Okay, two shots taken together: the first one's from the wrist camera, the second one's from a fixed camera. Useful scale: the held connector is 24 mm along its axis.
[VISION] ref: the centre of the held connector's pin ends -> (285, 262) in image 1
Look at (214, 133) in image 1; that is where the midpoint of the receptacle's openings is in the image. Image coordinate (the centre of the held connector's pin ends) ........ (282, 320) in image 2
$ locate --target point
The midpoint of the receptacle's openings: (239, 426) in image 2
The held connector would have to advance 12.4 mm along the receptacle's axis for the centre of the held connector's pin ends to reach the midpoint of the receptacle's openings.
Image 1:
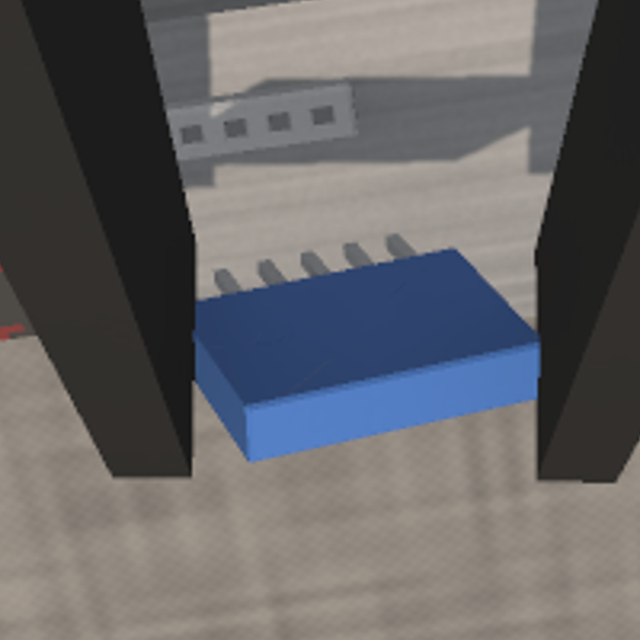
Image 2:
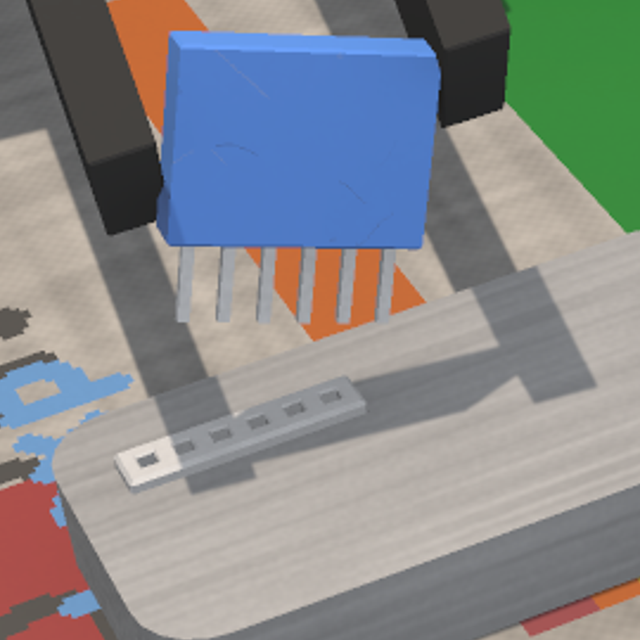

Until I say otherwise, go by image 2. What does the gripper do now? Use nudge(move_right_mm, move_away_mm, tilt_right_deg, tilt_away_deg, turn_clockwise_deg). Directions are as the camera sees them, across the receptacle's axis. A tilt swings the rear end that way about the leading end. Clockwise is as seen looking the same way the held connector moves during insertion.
nudge(-5.4, 2.9, -15, -14, -7)
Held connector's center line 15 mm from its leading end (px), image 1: (353, 346)
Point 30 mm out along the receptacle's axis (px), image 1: (226, 379)
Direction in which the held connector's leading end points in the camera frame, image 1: [-0.32, -0.49, 0.81]
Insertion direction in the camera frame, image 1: [-0.05, -0.70, 0.72]
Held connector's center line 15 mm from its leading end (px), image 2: (297, 150)
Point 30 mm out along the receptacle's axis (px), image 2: (181, 138)
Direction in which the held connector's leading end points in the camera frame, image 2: [-0.12, 0.89, 0.44]
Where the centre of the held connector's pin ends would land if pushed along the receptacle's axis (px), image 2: (303, 434)
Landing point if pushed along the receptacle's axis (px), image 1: (278, 167)
